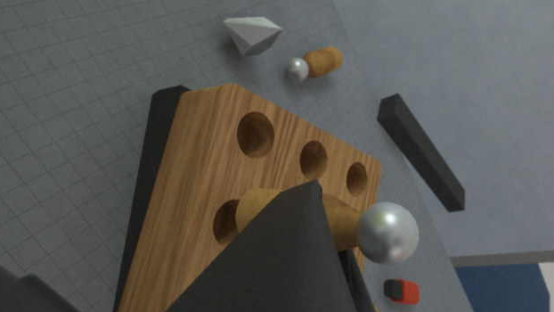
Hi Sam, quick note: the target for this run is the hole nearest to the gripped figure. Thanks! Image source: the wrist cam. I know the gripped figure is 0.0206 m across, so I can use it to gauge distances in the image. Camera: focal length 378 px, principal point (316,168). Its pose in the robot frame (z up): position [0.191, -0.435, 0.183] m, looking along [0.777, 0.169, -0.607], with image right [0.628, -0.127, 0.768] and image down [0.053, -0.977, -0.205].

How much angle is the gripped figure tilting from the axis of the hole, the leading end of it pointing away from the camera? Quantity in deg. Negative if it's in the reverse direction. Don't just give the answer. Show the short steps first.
Leading end at (255,214)
50 mm back along its center line: (364,230)
If it were straight, that would be at (359,234)
The difference has a component of 4.3 px farther from the camera
At about 1.87 px/mm, that's 4.3 / 1.87 = 2.3 mm
Its back end leans asin(2.3 / 50) = 3° that way, so its leading end points closer to the camera
=> -3

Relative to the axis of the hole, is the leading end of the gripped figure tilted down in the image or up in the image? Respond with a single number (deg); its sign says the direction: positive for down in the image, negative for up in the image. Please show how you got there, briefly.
Leading end at (255,214)
50 mm back along its center line: (364,230)
If it were straight, that would be at (359,234)
The difference has a component of 4.9 px up in the image
At about 3.3 px/mm, that's 4.9 / 3.3 = 1.5 mm
Its back end leans asin(1.5 / 50) = 2° that way, so its leading end points down in the image
=> 2

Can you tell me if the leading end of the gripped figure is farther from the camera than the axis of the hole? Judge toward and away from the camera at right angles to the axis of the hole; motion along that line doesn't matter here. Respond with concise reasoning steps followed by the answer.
Leading end at (255,214), hole at (234,223)
Gap along the axis ≈ 18.8 mm
Pushed straight in, it lands at (227,208)
Its miss has a component of 9.8 px closer to the camera
Scale that way ≈ 1.91 px/mm
Offset = 9.8 / 1.91 = 5.1 mm
=> No

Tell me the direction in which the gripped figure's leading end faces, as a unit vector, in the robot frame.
[0.00, 0.23, -0.97]

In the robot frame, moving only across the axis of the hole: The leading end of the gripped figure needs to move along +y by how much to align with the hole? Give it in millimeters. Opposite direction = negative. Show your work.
Move down in the image ≈ 5.5 mm, along [-0.21, -0.94, -0.25]
Move farther from the camera ≈ 5.1 mm, along [0.98, -0.22, 0.00]
y: 5.5 × -0.94 + 5.1 × -0.22 = -6.3 mm
=> -6.3

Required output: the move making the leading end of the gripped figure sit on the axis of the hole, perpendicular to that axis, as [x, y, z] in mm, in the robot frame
[3.8, -6.3, -1.4]

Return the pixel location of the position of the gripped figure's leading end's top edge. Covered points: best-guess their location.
(261,189)

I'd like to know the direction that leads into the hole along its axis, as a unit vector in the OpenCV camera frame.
[-0.74, -0.04, 0.67]
